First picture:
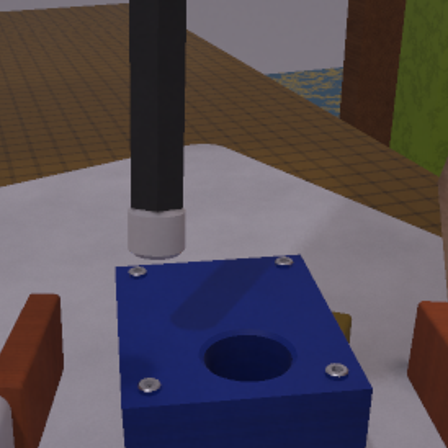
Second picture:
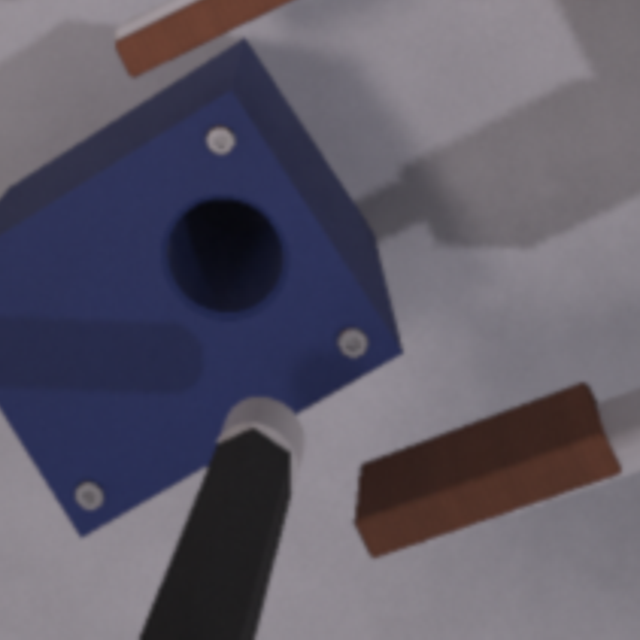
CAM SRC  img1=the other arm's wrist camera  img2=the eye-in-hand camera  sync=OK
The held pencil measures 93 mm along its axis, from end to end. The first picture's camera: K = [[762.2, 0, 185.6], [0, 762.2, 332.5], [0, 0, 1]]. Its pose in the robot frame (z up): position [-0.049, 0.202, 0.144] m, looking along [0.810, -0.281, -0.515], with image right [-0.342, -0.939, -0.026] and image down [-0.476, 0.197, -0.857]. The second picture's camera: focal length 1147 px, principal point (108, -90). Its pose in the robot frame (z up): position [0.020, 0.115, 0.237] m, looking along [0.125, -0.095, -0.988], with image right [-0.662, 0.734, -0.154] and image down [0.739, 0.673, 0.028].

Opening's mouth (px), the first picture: (247, 353)
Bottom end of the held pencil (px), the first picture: (156, 252)
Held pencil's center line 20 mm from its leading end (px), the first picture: (156, 146)
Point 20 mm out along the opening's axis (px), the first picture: (249, 265)
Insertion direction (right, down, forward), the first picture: [0.03, 0.86, 0.52]
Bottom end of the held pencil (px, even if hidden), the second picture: (265, 433)
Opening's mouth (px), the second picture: (224, 257)
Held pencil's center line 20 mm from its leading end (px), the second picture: (239, 515)
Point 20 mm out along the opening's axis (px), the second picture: (216, 305)
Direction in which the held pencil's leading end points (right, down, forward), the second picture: [0.29, -0.05, 0.96]
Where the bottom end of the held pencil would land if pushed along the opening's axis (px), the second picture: (268, 364)
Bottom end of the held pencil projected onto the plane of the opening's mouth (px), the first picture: (161, 351)

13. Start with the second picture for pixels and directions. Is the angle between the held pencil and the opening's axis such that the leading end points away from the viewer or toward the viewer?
Toward

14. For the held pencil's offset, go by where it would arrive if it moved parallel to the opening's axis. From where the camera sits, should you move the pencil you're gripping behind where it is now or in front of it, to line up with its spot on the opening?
In front

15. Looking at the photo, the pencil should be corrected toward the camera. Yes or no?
Yes

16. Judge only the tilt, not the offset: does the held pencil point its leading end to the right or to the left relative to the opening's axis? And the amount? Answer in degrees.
8° right

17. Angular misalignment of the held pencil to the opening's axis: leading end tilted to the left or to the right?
Right

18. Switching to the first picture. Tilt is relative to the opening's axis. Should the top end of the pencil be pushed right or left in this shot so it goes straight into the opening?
Left.

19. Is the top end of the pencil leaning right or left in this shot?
Right.
